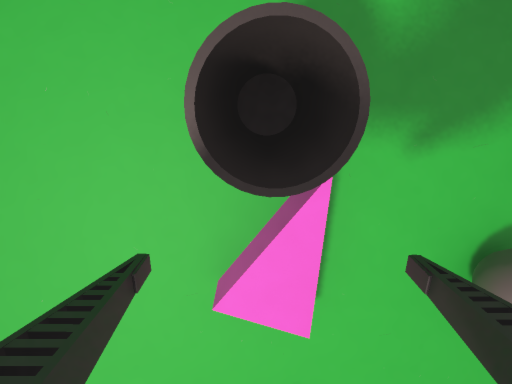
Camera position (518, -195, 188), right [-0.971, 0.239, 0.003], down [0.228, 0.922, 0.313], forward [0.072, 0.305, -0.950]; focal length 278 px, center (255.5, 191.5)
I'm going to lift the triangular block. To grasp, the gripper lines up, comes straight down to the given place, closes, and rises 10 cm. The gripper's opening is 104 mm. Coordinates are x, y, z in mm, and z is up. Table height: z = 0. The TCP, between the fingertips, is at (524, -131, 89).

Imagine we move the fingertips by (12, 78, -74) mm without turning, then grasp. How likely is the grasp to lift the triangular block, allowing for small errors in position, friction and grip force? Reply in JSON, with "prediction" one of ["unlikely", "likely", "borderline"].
{"prediction": "borderline"}

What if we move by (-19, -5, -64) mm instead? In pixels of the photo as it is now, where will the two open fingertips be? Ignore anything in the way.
(214, 190) and (383, 191)

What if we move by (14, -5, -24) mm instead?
(138, 231) and (351, 232)

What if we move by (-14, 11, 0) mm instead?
(193, 277) and (443, 278)

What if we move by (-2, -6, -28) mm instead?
(169, 220) and (380, 222)

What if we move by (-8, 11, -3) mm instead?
(180, 275) and (424, 276)

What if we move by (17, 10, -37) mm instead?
(151, 246) and (341, 247)

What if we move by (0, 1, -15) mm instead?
(163, 246) and (389, 247)

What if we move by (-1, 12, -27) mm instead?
(179, 253) and (382, 254)
